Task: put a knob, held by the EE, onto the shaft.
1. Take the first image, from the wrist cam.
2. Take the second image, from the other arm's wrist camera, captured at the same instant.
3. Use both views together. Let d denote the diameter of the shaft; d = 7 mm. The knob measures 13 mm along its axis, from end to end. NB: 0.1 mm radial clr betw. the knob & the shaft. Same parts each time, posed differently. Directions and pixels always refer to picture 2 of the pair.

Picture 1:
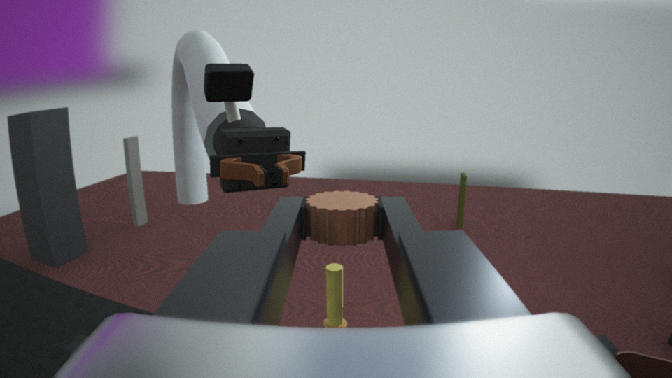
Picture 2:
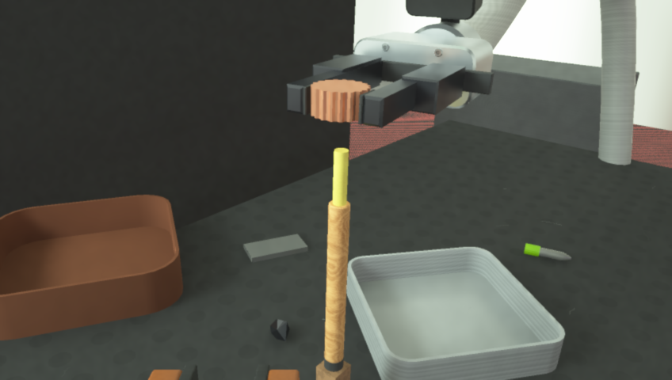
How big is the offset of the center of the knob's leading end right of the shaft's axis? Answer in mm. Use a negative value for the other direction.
-1.4

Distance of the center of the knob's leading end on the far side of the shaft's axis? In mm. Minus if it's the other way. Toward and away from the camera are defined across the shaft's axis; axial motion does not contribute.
4.3

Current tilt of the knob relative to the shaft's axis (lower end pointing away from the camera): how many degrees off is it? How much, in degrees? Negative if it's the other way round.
0
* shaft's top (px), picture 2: [341, 150]

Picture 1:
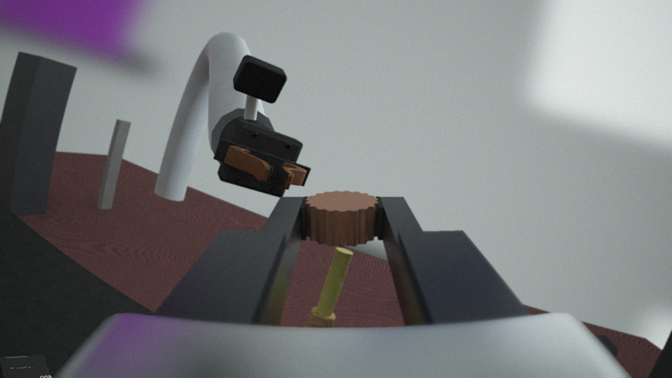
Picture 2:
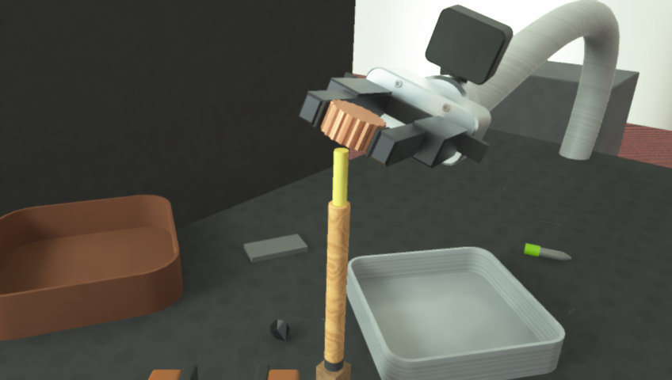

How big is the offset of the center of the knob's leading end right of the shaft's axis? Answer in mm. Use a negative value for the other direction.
2.8

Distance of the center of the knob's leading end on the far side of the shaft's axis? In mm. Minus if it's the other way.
-1.5

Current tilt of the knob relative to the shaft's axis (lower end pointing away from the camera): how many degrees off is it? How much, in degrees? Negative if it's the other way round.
-1
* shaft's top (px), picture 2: [341, 150]

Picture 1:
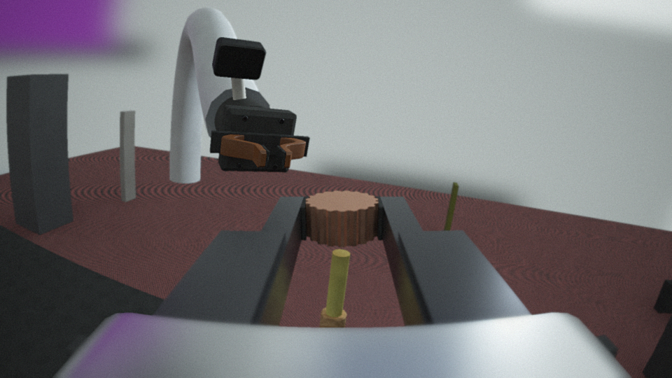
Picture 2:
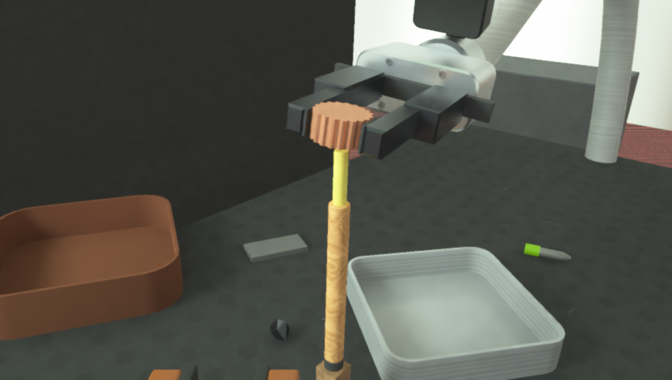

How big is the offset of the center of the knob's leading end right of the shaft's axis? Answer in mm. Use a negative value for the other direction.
-1.3

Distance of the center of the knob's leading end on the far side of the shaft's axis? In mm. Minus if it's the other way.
-3.6

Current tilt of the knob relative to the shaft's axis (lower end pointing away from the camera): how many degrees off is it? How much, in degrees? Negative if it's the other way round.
3
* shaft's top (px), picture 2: [341, 150]

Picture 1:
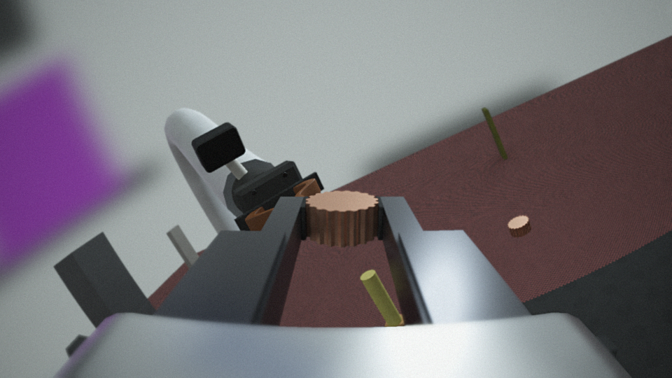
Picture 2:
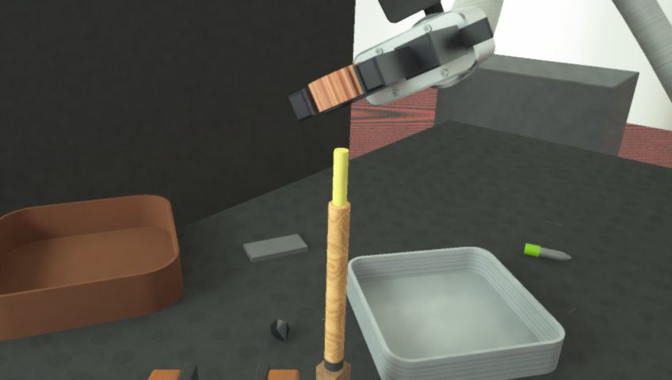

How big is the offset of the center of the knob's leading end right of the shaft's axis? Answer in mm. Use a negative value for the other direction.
1.6

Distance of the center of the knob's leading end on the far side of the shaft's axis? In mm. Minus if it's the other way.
3.7

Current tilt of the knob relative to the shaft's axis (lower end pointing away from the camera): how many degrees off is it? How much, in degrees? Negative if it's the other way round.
-13
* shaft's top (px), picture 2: [341, 150]

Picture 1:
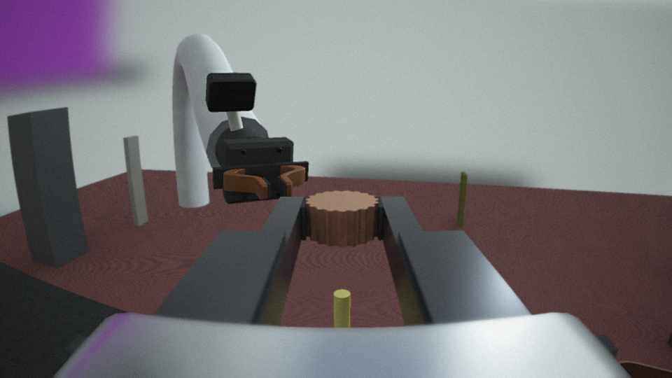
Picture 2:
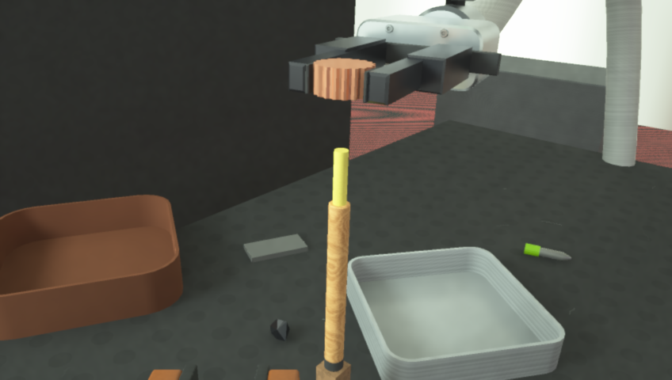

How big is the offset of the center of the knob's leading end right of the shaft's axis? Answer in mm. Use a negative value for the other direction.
0.0

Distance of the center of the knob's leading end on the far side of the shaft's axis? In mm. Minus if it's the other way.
0.0

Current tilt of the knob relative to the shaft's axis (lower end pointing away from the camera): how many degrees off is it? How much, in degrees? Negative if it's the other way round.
0
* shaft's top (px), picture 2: [341, 150]

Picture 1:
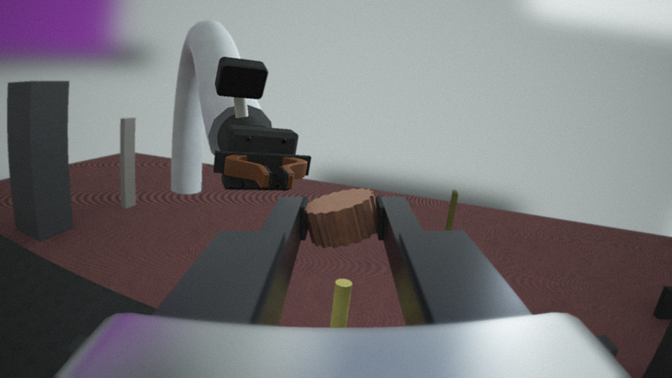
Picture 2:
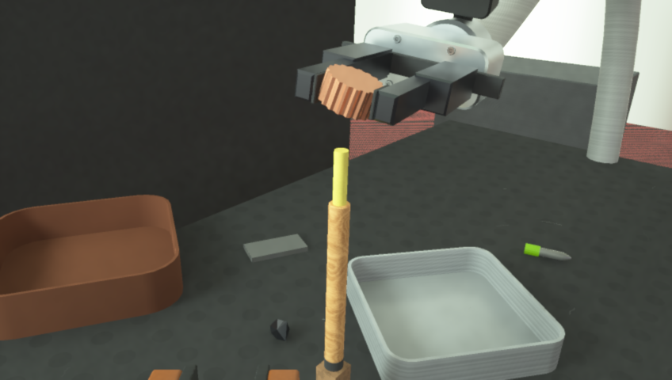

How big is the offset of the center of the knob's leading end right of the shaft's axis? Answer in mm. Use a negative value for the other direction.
1.6

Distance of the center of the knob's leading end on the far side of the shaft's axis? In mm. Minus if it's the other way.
-0.7

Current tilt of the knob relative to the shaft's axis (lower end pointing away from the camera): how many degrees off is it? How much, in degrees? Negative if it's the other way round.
9
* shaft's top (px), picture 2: [341, 150]
